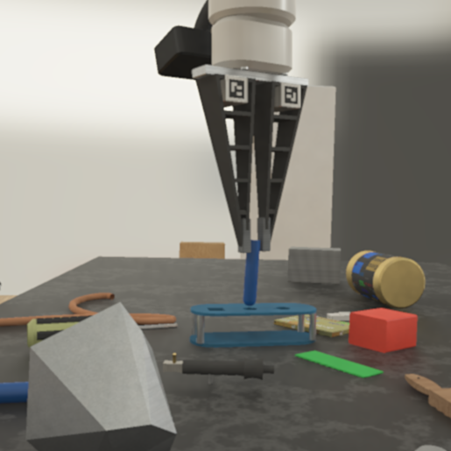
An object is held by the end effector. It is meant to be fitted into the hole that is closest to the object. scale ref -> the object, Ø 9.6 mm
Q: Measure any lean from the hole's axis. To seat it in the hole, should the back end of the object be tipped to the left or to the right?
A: left

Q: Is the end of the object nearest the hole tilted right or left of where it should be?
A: left
